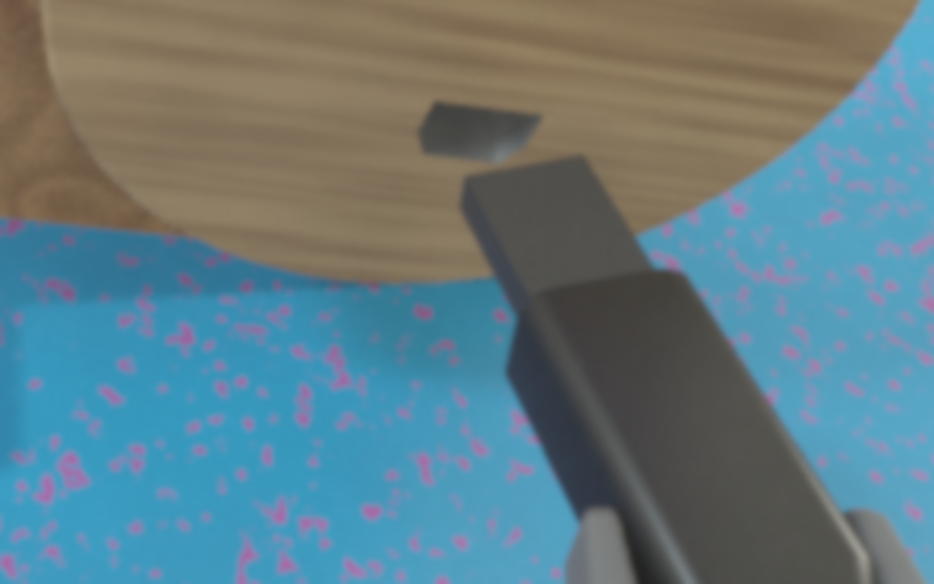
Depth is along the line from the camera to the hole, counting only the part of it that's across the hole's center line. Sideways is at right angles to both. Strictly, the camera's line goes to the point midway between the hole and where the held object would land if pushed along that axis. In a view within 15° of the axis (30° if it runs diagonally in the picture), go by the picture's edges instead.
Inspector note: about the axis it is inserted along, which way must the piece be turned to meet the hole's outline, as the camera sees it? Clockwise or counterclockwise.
clockwise
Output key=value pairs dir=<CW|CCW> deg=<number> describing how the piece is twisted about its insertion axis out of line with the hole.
dir=CCW deg=15
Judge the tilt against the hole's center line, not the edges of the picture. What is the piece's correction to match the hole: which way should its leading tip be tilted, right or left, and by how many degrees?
Right, 8 degrees
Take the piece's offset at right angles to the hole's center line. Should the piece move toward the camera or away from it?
away
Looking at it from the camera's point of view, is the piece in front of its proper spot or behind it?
front
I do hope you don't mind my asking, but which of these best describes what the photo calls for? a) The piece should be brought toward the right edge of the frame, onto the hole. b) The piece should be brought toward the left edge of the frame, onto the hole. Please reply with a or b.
b
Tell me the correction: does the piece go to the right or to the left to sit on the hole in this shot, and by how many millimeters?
To the left, 2.1 millimeters
